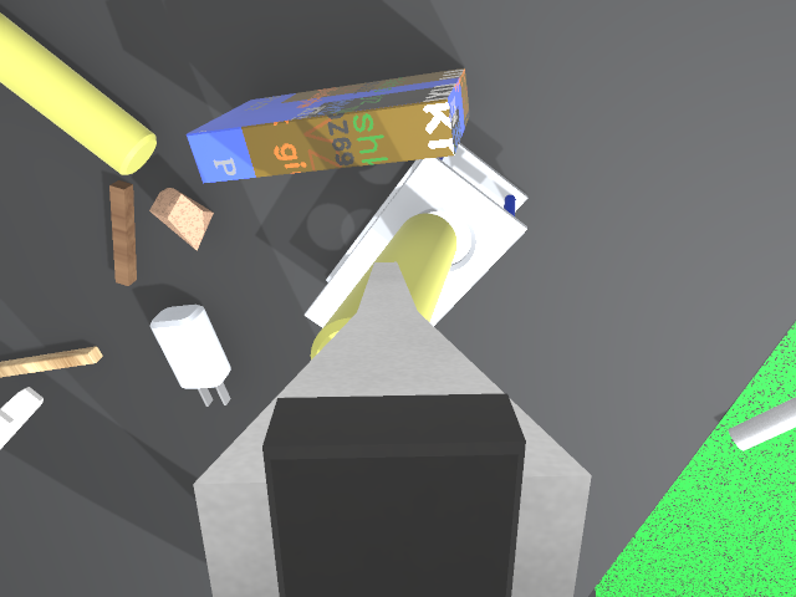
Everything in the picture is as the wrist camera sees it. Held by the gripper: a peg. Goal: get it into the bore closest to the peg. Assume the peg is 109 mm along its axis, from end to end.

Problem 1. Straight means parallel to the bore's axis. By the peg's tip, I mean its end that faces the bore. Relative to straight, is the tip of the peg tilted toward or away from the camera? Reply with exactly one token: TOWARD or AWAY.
AWAY
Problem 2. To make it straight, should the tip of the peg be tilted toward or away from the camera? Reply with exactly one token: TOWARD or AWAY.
TOWARD
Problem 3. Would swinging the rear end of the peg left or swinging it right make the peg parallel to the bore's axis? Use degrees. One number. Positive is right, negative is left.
3
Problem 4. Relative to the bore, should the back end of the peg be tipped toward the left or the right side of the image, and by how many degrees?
Toward the right side, 3 degrees
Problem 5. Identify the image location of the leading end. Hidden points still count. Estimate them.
[427, 241]
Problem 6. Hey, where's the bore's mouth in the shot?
[440, 241]
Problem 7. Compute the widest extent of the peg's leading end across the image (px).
51 px
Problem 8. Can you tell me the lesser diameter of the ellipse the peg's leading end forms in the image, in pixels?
48 px
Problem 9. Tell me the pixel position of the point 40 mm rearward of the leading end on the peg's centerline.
[410, 273]
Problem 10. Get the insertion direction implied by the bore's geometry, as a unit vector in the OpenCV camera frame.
[0.20, -0.51, 0.84]
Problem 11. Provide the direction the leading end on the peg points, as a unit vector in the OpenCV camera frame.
[0.20, -0.37, 0.91]
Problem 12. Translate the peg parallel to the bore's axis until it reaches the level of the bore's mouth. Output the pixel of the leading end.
[428, 239]
